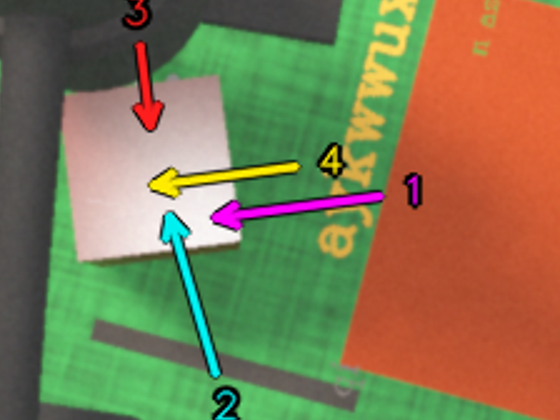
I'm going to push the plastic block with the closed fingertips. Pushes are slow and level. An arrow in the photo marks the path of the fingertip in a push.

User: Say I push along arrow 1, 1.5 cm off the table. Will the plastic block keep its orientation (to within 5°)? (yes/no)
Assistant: no
